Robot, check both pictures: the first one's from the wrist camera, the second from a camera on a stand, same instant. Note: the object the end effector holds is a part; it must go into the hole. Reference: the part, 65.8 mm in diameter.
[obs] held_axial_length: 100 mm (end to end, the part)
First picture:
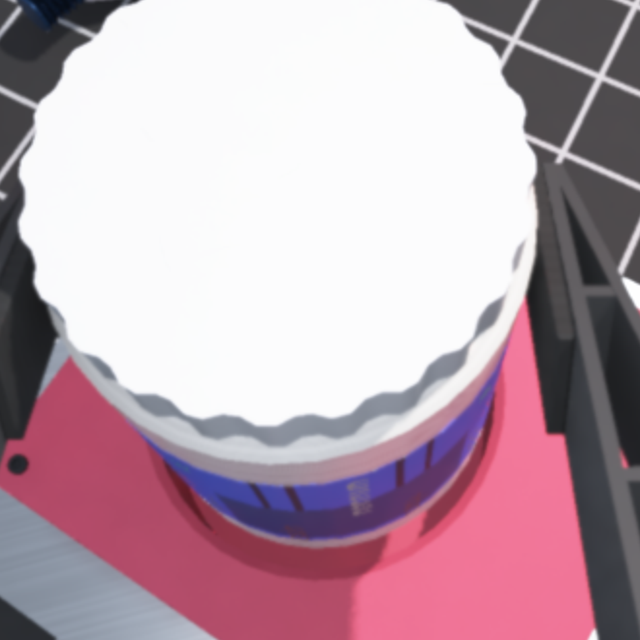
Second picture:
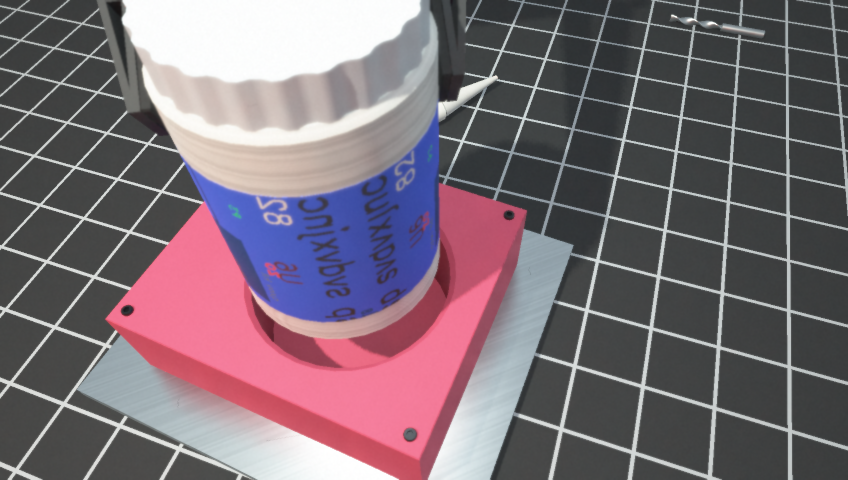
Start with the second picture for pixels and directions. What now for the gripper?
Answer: It's lined up and straight, so push it straight in.

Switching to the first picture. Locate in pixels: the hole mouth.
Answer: (323, 386)

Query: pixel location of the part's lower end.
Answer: (324, 375)

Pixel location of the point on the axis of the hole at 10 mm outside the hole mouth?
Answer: (320, 374)

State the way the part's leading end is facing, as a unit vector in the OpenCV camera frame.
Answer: [0.01, 0.44, 0.90]

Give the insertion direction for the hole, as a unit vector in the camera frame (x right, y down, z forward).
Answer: [0.01, 0.44, 0.90]

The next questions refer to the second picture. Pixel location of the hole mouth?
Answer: (350, 271)

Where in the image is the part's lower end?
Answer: (344, 254)

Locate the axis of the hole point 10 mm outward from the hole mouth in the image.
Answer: (346, 256)

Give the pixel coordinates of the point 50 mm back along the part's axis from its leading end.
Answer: (319, 153)

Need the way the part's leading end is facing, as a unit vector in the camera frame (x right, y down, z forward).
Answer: [0.03, 0.58, 0.81]

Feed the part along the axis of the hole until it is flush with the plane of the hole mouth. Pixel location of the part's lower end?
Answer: (348, 271)

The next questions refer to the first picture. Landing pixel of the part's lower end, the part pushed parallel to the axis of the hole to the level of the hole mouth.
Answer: (327, 388)
